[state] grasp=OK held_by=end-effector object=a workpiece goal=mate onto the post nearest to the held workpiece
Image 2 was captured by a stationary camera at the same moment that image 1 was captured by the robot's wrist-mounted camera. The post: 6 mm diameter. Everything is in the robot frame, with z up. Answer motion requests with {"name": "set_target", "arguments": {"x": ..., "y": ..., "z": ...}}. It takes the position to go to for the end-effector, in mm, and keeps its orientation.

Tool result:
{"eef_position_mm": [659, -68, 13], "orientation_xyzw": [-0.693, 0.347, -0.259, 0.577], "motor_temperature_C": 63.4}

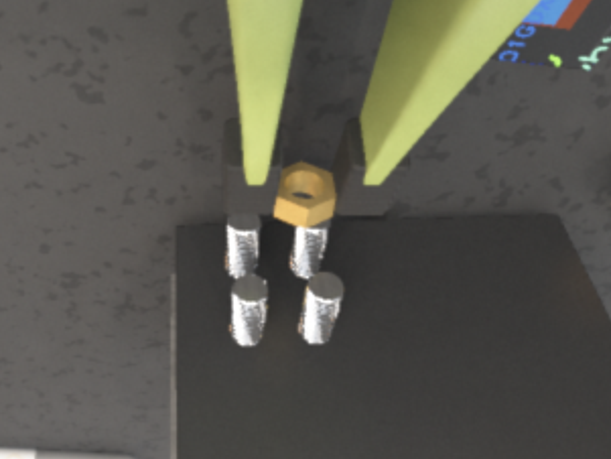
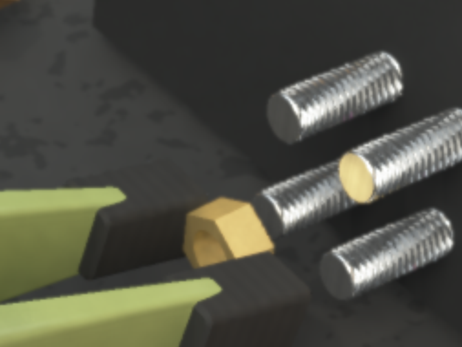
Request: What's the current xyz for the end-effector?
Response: [659, -68, 13]
